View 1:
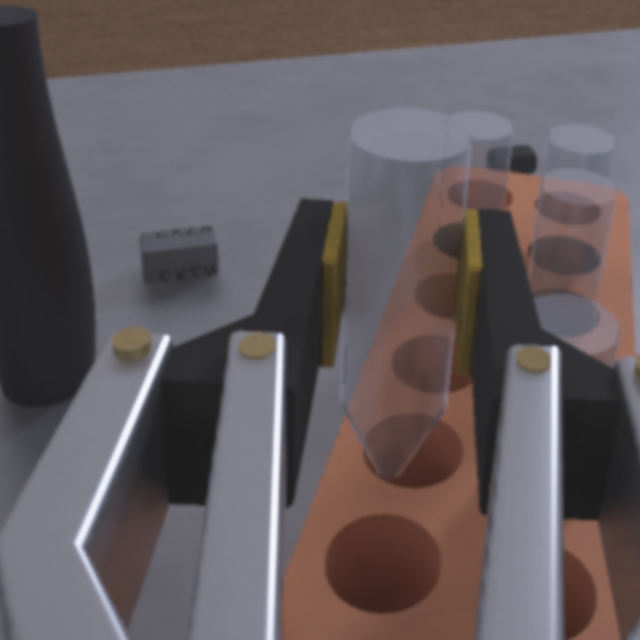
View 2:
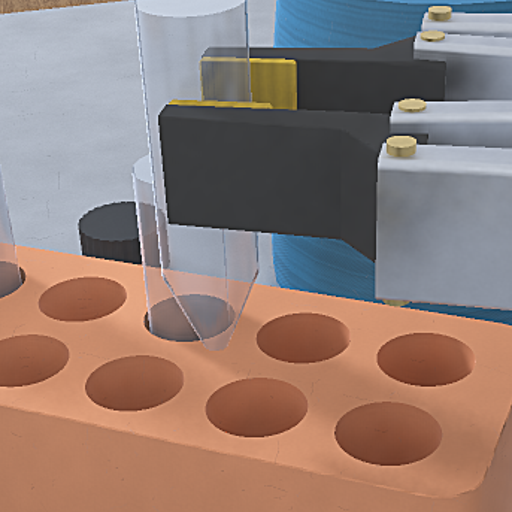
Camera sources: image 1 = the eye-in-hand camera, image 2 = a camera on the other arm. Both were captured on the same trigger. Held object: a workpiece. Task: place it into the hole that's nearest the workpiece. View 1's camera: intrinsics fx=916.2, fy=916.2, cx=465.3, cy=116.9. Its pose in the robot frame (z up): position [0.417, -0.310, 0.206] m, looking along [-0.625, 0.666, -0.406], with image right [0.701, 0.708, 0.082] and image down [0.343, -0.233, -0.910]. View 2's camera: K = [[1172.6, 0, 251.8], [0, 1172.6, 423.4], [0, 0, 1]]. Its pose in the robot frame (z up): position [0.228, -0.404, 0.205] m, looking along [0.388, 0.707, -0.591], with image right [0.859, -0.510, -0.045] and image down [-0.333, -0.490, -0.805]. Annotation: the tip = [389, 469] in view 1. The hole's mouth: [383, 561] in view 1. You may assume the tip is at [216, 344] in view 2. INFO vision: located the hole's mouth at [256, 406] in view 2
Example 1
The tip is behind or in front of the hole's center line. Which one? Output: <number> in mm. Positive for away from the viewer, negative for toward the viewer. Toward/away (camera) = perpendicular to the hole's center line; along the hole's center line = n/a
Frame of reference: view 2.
2

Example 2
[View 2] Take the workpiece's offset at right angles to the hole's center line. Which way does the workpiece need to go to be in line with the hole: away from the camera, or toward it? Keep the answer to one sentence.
It needs to go toward the camera.
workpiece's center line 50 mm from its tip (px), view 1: [403, 243]
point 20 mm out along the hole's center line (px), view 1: [388, 481]
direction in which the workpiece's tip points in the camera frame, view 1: [-0.08, 0.91, 0.41]
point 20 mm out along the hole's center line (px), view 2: [252, 326]
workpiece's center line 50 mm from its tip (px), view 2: [198, 113]
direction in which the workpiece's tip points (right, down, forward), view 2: [0.05, 0.81, 0.59]
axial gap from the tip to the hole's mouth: 15 mm
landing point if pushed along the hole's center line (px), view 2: [220, 403]
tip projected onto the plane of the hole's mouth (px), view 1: [385, 526]
